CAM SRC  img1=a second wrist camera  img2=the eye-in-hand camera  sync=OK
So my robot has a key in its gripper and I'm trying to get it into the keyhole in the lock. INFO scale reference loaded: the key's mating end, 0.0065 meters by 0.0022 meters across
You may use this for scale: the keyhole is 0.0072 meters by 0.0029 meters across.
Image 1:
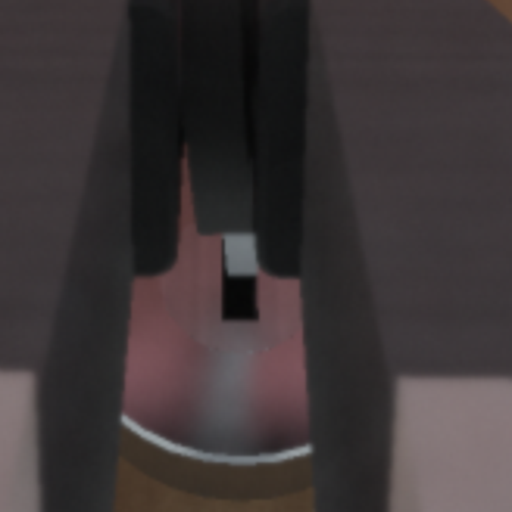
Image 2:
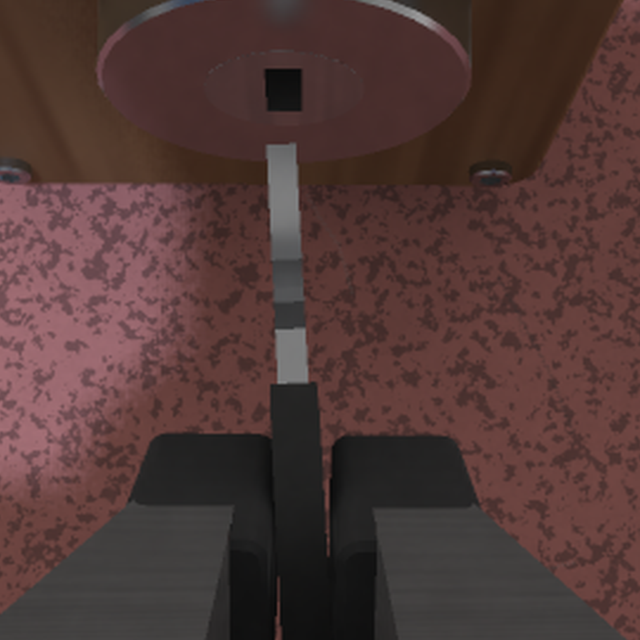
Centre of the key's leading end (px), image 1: (242, 262)
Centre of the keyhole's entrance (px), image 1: (239, 278)
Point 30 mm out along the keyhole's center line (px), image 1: (247, 59)
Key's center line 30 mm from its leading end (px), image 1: (221, 26)
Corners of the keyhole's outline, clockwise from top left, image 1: (221, 237), (257, 238), (258, 321), (221, 320)
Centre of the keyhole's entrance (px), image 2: (284, 90)
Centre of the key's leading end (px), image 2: (281, 149)
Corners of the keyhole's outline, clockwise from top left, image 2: (264, 68), (302, 68), (302, 110), (266, 110)
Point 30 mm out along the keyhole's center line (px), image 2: (279, 469)
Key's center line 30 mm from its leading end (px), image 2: (300, 540)
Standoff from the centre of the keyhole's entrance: 5.5 mm
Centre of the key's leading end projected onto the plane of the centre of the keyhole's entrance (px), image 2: (282, 81)
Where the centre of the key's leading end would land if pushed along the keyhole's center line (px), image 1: (241, 295)
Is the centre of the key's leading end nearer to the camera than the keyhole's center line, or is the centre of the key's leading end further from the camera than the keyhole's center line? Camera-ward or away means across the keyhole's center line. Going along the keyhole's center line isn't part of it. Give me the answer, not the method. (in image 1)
Nearer
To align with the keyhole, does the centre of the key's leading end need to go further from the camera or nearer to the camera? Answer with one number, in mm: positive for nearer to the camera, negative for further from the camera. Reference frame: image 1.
-1.4
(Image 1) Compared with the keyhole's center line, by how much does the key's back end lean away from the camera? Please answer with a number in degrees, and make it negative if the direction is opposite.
-0.2
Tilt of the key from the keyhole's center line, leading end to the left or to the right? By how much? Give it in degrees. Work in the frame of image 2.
Left, 3.4°
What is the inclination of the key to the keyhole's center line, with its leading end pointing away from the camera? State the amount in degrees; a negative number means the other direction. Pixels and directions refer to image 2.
0.2
